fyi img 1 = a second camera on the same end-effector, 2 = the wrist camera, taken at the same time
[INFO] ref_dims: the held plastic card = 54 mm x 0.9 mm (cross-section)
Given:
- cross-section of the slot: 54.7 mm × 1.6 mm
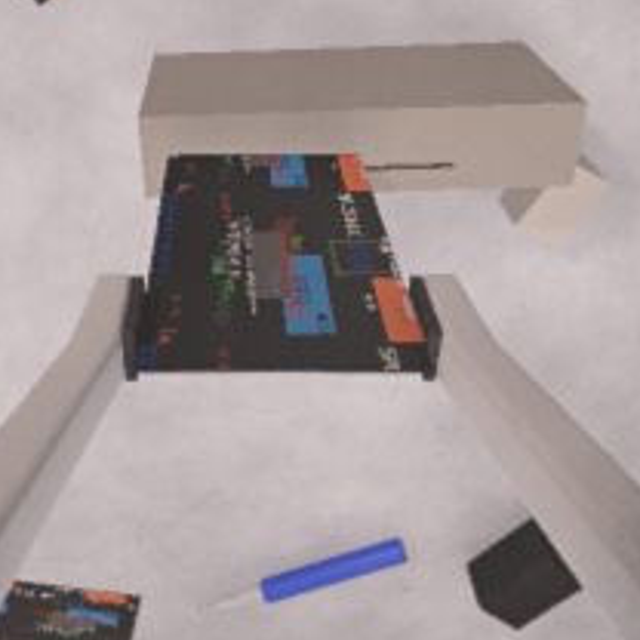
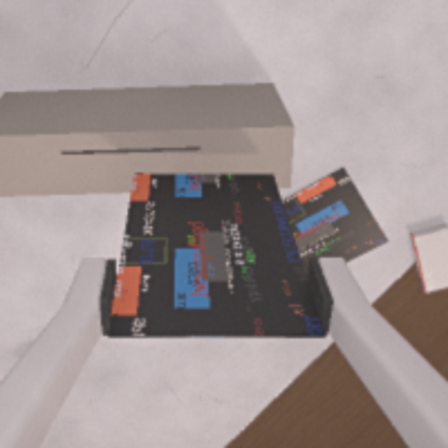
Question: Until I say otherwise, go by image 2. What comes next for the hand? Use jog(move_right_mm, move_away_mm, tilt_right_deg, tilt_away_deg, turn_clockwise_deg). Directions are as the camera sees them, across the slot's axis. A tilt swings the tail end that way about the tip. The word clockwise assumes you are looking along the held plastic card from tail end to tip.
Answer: jog(-28.8, -5.7, 0, 0, -2)
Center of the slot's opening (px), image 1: [359, 168]
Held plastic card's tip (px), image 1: [263, 155]
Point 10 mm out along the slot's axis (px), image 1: [365, 185]
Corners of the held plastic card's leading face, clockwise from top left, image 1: [172, 154], [354, 154], [354, 157], [172, 157]
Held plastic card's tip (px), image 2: [203, 173]
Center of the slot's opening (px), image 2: [130, 150]
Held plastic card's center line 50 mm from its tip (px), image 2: [209, 250]
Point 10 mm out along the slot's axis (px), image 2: [128, 162]
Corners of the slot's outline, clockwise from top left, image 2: [62, 151], [198, 146], [198, 150], [63, 154]
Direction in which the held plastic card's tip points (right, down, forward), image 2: [0.00, -0.44, 0.90]
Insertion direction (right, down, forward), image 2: [0.00, -0.44, 0.90]
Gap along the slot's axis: 5.6 mm
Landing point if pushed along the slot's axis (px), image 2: [203, 167]
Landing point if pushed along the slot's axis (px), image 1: [263, 146]
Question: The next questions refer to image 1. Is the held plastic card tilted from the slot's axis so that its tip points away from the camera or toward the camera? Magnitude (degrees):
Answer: 0°
